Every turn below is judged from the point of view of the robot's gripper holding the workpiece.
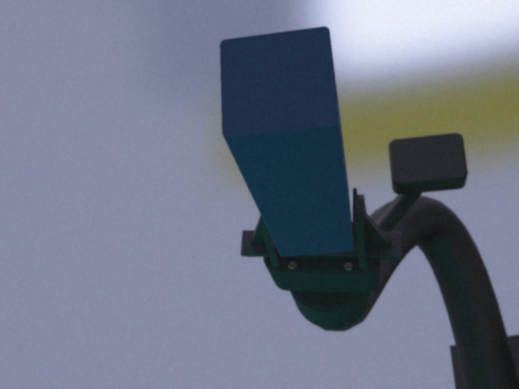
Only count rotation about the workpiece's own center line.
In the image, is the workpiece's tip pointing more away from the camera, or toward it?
toward

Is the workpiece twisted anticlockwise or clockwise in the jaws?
clockwise

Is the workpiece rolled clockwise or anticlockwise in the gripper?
clockwise
